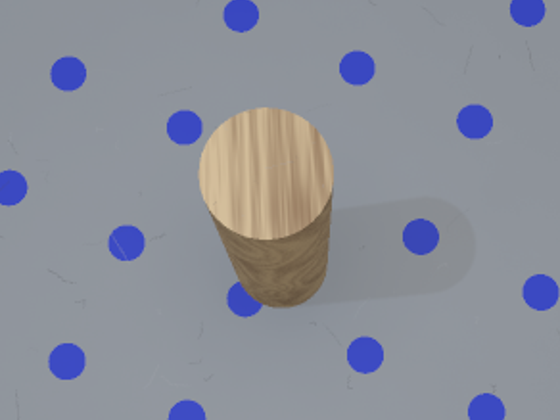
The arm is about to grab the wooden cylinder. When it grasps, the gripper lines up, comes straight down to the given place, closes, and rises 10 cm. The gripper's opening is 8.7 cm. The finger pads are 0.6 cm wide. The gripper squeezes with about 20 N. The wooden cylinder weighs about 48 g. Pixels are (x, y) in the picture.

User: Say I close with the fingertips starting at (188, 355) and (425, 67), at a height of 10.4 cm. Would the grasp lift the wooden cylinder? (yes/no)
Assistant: no
